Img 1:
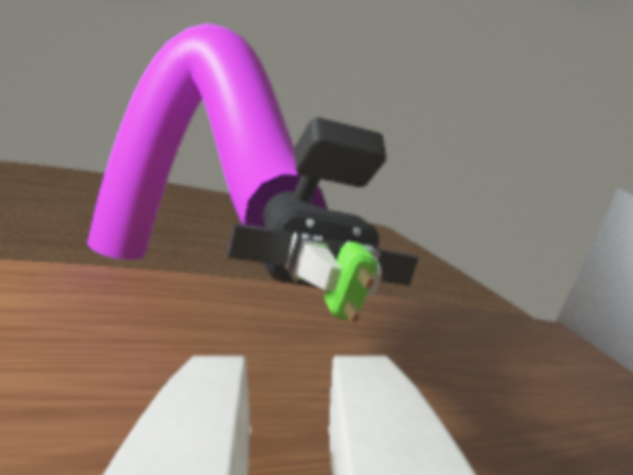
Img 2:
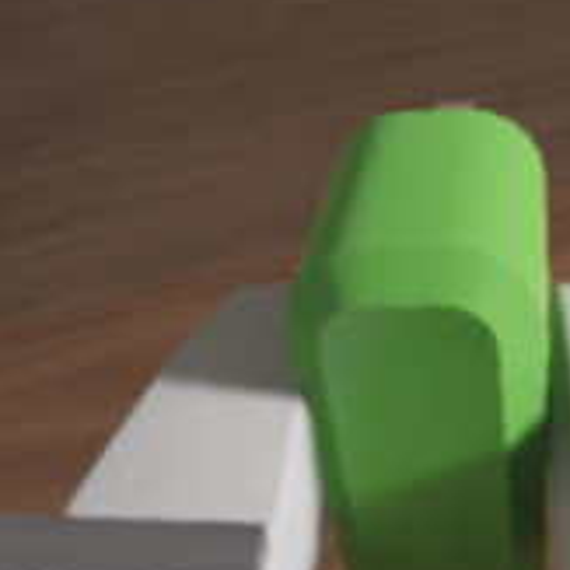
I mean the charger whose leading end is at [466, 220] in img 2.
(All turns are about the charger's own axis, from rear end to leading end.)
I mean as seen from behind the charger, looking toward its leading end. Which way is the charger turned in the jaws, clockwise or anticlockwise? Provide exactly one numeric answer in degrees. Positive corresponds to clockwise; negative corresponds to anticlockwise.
-5
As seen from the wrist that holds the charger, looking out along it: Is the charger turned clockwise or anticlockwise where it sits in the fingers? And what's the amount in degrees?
5 deg anticlockwise
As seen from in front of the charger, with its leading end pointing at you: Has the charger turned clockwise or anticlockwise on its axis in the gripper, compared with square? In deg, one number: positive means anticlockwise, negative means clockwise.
-5
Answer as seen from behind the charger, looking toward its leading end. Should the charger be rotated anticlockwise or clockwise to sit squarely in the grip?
Clockwise
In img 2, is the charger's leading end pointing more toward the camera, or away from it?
Away
